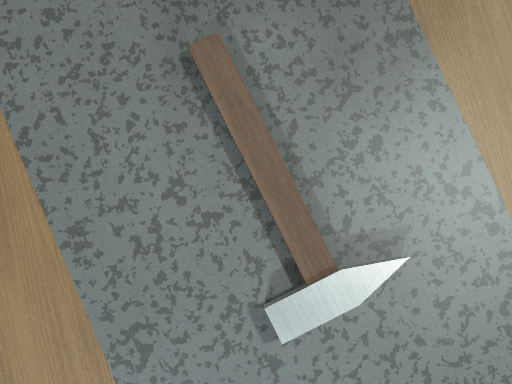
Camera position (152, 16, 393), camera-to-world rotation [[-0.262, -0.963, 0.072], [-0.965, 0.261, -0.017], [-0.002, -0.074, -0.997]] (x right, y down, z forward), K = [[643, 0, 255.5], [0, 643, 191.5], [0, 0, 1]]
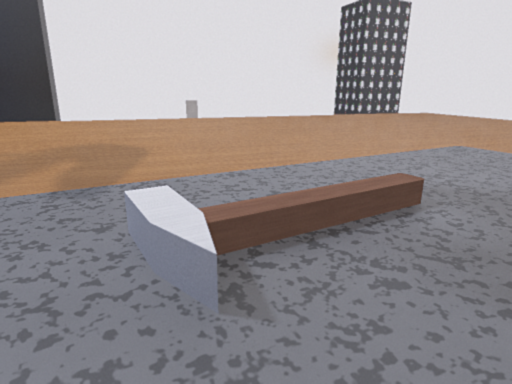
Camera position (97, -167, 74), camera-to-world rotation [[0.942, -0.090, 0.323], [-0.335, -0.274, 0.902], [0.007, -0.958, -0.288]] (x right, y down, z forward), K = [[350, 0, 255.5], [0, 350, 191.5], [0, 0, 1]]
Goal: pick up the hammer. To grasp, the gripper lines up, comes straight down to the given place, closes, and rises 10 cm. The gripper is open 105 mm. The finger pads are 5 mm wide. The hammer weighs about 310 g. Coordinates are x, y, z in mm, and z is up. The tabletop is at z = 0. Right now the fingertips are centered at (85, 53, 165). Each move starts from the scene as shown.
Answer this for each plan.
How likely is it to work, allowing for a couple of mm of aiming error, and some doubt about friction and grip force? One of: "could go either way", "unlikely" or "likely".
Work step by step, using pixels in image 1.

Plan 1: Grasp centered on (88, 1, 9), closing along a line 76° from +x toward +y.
Open fingertips: (220, 340) and (398, 338)
Their height above the table: 9 mm
Way in: clear.
The fingers overlap it by 13 mm from their tips.
They only catch its edge, so the first finger pushes it aside.
Answer: unlikely

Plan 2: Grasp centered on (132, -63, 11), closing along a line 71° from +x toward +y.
Open fingertips: (305, 233) and (482, 244)
Their height above the table: 11 mm
Way in: a finger hits the hammer at (306, 236).
Answer: unlikely
